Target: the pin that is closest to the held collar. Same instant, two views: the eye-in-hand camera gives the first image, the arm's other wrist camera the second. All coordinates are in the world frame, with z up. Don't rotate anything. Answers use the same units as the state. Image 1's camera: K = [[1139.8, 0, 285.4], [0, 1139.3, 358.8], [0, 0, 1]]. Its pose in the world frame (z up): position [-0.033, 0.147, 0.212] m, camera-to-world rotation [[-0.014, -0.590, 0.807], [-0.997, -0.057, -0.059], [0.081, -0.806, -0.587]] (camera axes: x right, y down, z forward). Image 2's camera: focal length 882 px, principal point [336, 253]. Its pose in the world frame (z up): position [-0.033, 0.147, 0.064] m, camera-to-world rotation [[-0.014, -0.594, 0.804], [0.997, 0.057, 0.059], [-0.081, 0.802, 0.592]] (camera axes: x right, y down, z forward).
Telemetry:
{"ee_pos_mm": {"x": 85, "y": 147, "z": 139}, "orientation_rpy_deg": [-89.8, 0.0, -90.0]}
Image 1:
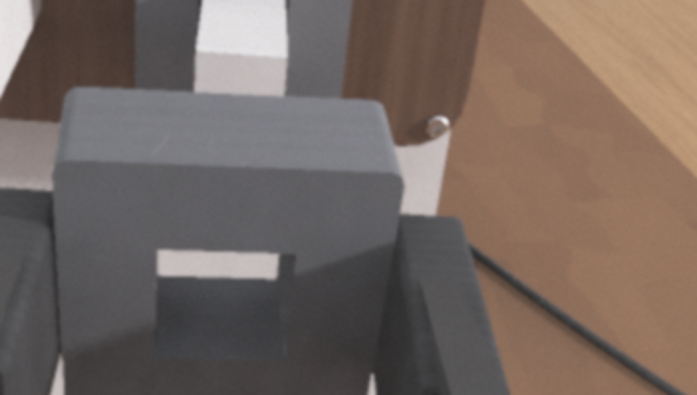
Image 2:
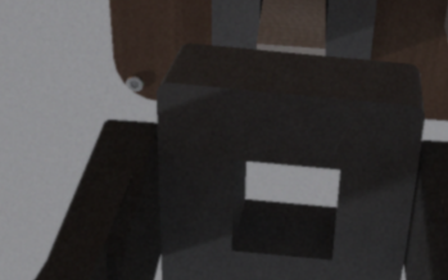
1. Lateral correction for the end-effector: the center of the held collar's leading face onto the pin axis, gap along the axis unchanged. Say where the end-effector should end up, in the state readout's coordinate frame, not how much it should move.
{"x": 85, "y": 145, "z": 141}
